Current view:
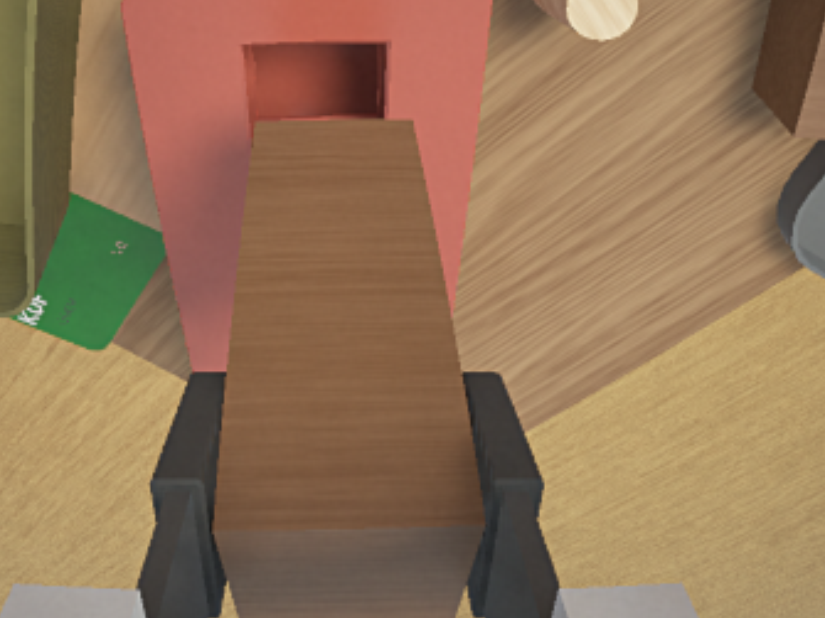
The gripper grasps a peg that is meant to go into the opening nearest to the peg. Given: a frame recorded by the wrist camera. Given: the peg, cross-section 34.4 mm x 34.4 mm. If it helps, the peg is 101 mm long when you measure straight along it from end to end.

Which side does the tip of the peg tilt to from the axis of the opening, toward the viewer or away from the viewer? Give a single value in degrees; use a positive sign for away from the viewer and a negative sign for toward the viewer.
0
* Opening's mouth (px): (316, 106)
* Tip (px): (334, 183)
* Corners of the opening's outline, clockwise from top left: (242, 47), (387, 44), (383, 161), (252, 164)
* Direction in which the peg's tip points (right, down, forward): [-0.03, -0.80, 0.60]
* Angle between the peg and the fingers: 22 deg
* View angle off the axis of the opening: 28 deg
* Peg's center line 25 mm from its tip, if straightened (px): (336, 250)
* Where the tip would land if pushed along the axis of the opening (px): (331, 109)
